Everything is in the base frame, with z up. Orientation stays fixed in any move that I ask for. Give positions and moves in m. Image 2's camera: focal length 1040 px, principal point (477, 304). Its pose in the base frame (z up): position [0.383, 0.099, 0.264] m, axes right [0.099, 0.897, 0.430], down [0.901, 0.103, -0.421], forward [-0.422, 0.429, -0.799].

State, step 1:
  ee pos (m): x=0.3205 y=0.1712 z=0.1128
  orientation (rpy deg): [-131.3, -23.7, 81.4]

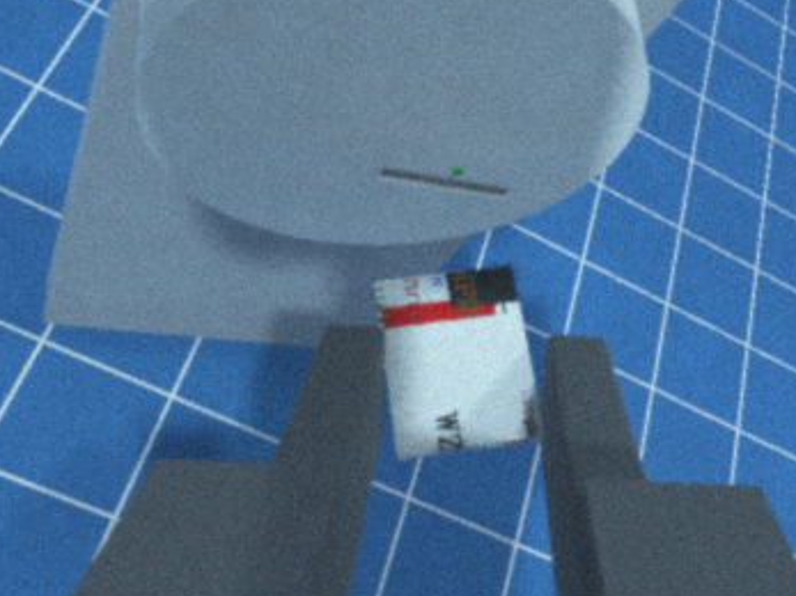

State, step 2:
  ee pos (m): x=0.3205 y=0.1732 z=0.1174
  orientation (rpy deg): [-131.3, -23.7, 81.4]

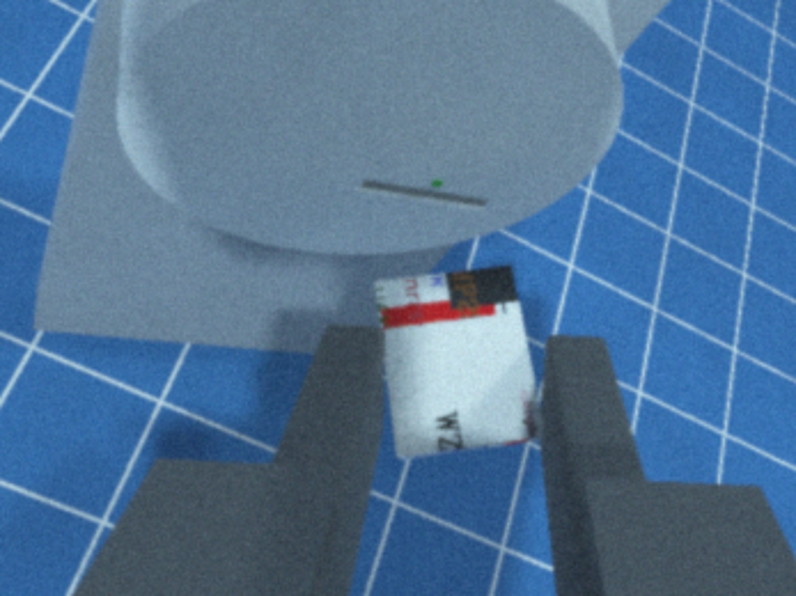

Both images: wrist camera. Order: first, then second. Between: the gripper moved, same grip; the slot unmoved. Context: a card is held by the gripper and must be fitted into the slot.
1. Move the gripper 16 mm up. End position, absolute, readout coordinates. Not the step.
x=0.3205 y=0.1732 z=0.1334
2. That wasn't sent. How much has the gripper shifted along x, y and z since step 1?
x=0.0000 y=0.0020 z=0.0046
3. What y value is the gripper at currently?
0.1732 m
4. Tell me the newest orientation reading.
[-131.3, -23.7, 81.4]
